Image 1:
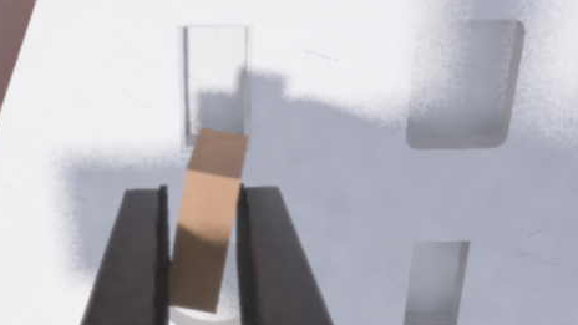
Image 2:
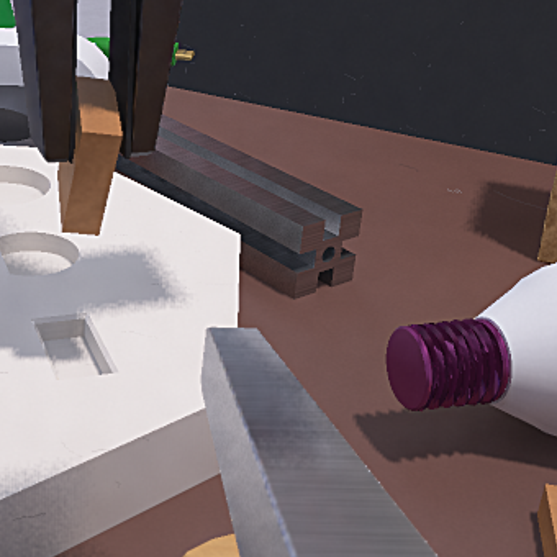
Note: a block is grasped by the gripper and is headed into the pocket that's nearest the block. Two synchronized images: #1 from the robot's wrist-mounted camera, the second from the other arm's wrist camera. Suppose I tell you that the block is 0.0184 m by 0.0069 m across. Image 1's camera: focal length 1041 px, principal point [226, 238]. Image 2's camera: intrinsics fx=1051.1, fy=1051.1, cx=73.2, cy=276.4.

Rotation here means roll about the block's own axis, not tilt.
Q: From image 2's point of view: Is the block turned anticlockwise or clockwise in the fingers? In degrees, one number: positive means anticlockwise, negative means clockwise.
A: -10

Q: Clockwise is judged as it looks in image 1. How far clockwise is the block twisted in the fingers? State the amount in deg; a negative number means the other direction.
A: 10

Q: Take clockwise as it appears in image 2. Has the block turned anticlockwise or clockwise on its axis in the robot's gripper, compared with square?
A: clockwise
